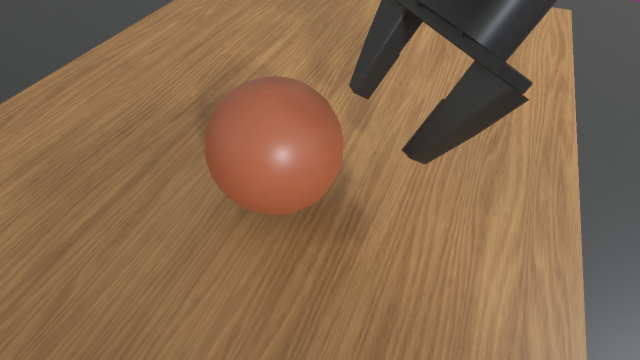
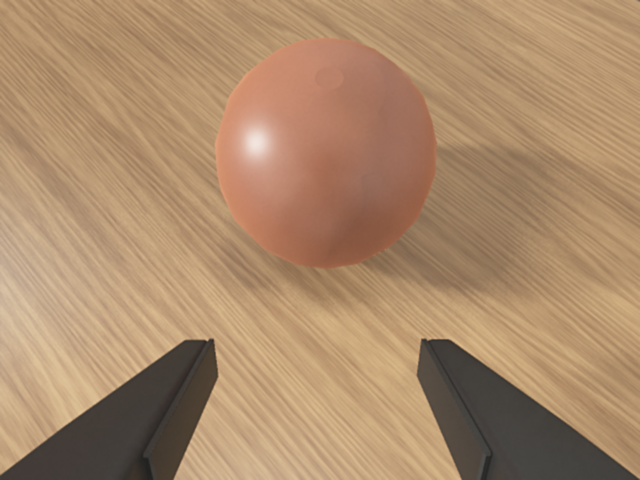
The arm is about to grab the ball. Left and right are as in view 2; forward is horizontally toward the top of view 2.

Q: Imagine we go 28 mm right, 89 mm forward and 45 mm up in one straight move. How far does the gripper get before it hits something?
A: About 42 mm
